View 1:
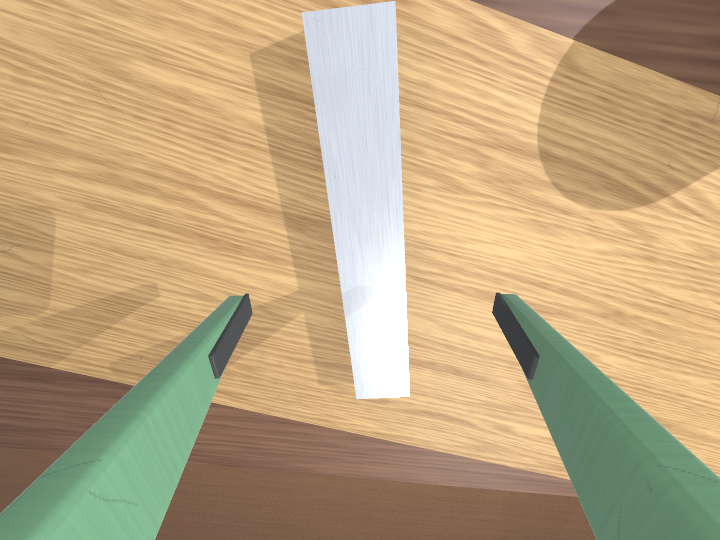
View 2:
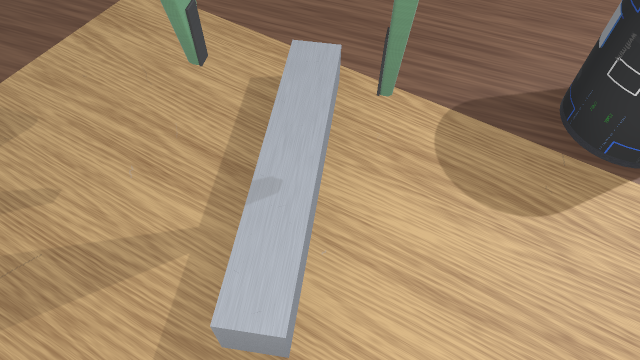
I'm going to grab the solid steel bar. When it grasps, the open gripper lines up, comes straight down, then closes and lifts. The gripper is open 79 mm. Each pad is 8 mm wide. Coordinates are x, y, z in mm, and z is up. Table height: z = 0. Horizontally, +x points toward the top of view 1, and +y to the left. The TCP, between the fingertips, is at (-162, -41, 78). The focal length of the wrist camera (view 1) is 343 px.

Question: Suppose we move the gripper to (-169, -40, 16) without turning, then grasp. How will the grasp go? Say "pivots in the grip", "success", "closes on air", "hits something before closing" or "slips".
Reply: success

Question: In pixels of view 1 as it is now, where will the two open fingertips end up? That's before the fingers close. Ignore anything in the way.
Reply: (289, 244) and (449, 243)

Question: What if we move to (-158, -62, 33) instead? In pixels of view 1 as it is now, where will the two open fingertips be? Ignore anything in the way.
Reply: (330, 238) and (512, 236)

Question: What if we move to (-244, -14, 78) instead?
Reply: (218, 456) and (396, 458)

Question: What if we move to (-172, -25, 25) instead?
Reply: (254, 257) and (419, 256)

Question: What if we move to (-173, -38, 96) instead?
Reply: (229, 365) and (496, 366)
